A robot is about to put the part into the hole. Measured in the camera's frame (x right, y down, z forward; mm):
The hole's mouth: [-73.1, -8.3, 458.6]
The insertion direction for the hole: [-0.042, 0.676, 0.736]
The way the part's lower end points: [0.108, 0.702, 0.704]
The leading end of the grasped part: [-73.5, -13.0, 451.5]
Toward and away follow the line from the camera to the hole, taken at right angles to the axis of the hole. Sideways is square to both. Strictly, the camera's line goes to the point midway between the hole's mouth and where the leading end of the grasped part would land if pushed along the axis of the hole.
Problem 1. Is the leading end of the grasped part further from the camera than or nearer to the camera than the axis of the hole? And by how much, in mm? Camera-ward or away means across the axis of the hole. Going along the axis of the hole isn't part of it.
1.1 mm nearer
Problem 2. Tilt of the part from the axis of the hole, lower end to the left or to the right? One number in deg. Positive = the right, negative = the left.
8
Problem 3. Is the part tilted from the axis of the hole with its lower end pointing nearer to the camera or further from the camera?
Nearer
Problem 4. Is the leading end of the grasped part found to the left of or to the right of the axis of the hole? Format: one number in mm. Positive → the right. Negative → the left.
-1.0
